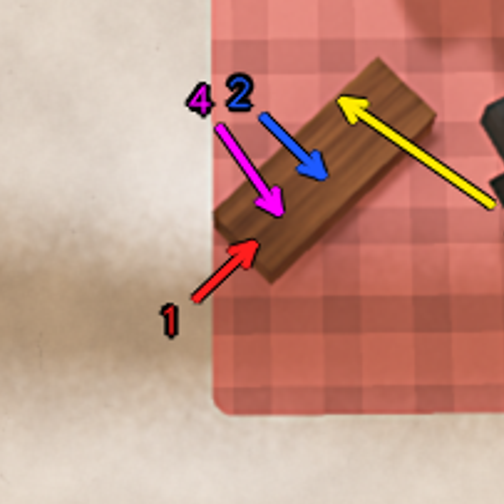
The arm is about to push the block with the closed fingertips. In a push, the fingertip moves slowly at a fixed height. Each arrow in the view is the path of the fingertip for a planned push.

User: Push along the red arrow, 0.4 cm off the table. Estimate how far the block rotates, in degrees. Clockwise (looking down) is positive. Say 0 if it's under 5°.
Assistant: 0
